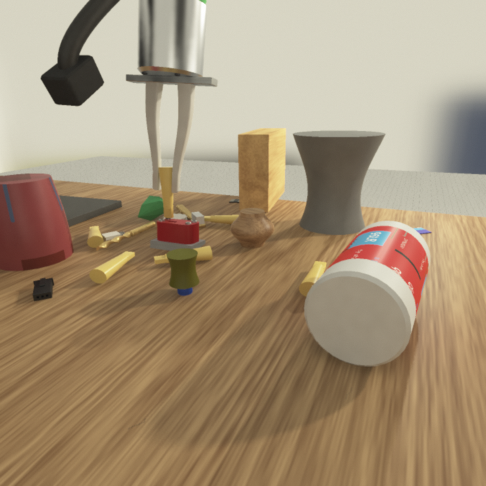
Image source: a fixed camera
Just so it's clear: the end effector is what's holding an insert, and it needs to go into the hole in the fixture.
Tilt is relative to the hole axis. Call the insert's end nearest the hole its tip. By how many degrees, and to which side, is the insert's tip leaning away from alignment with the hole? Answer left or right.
2 degrees, right

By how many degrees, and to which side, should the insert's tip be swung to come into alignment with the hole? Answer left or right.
2 degrees, left

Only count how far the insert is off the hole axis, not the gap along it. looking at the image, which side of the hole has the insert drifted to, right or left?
left

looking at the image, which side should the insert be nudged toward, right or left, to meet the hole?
right
